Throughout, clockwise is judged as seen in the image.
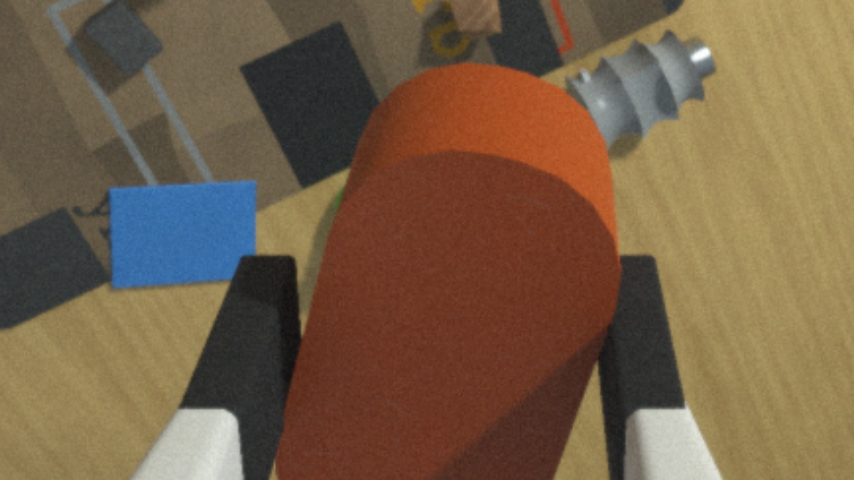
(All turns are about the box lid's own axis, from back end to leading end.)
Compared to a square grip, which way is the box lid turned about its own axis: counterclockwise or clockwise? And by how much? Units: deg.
clockwise, 15°
